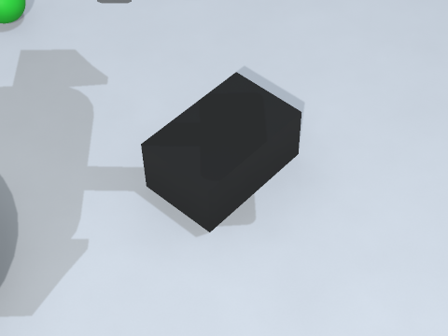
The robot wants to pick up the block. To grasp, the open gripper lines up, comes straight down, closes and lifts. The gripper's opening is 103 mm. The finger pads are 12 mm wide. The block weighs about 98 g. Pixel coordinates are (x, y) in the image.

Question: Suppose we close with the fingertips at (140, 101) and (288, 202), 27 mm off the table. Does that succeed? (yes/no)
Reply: yes
